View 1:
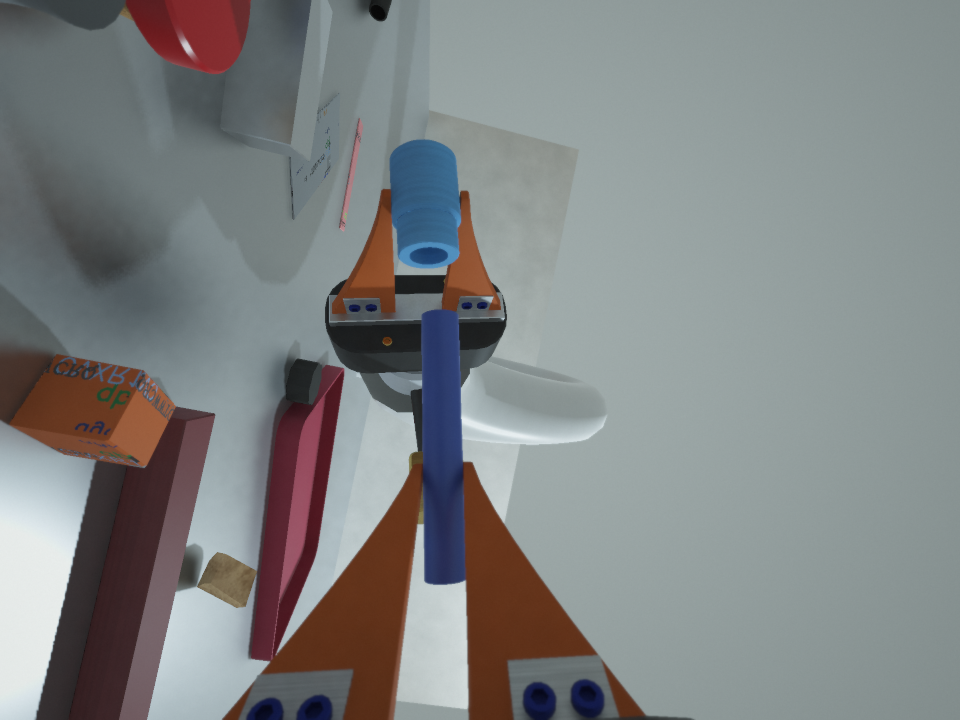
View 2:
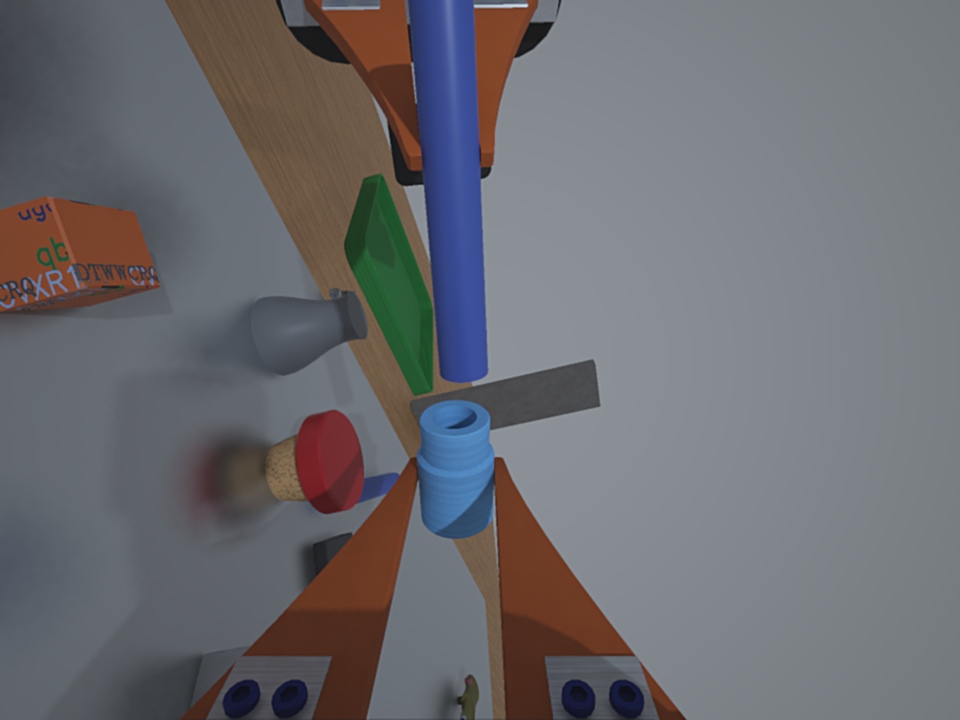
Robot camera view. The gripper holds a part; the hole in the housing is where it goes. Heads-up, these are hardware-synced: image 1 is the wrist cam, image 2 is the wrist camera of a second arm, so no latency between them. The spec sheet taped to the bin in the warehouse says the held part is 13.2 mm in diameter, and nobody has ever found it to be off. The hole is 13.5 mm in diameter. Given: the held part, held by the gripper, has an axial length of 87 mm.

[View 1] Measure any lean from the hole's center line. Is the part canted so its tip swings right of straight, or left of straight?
Right
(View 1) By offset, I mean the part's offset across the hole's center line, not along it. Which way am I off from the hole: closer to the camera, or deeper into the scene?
Deeper into the scene.
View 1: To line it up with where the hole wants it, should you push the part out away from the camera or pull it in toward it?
Pull in
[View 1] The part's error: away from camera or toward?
Away from the camera.
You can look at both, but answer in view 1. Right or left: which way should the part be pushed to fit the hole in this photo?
It should be pushed to the left.
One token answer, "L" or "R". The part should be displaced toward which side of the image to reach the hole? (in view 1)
L
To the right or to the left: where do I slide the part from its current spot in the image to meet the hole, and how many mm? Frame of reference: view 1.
To the left, 3 mm
